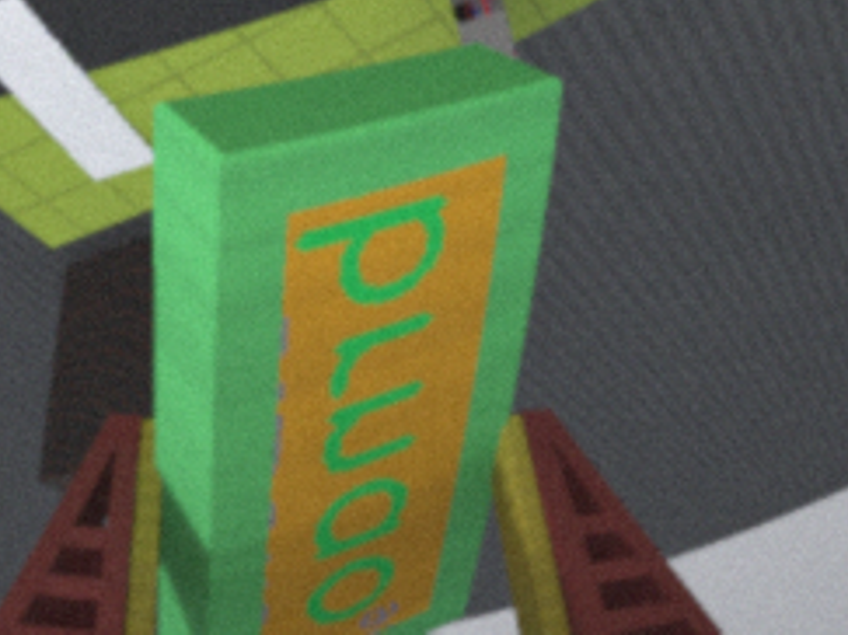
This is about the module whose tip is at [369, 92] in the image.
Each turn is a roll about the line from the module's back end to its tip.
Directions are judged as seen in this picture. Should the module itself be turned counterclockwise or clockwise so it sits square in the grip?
Clockwise
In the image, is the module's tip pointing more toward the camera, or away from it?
Toward
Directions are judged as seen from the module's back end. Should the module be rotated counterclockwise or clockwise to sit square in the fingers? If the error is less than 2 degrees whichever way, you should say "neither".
Counterclockwise
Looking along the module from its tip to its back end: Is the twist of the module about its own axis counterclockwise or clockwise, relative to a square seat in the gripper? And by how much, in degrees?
Counterclockwise, 27 degrees
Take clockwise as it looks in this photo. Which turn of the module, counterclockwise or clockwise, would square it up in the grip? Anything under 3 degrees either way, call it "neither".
Clockwise
